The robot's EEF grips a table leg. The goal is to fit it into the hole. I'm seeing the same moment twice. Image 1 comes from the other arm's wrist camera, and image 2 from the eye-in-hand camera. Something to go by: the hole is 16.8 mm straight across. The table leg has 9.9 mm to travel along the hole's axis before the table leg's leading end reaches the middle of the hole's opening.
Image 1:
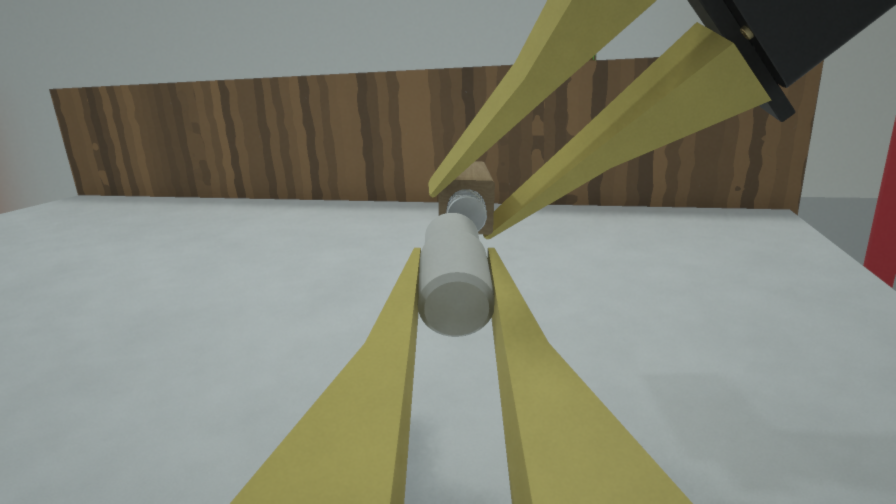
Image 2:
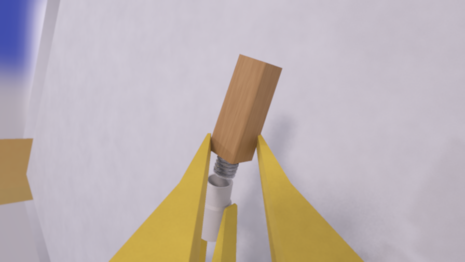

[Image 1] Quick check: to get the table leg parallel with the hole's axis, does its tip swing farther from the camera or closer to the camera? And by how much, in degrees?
farther, 11°
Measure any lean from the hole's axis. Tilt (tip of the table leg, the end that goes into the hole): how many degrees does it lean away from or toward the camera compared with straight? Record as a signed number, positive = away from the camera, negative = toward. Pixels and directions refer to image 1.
-11°
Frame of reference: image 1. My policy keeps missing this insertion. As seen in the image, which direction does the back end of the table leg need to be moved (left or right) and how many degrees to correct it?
Left, 2 degrees
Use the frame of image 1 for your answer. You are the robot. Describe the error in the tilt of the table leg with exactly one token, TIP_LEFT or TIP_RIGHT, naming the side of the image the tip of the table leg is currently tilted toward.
TIP_LEFT
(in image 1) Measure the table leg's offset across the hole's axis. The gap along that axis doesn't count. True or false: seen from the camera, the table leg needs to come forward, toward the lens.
False
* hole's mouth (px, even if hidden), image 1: (451, 236)
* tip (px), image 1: (466, 216)
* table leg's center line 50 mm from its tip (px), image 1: (465, 190)
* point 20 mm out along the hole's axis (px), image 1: (450, 214)
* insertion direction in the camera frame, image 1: [0.03, 0.47, -0.88]
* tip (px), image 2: (223, 173)
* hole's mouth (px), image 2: (219, 180)
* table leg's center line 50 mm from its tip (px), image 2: (247, 103)
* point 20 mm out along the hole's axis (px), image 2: (223, 155)
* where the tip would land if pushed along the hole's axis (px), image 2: (221, 186)
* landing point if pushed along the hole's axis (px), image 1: (468, 227)
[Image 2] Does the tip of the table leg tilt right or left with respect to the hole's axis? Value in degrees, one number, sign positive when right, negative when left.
-9
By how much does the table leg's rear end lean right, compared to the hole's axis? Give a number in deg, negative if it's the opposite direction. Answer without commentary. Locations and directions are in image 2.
9
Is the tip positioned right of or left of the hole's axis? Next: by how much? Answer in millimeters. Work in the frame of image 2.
right, 2.1 mm
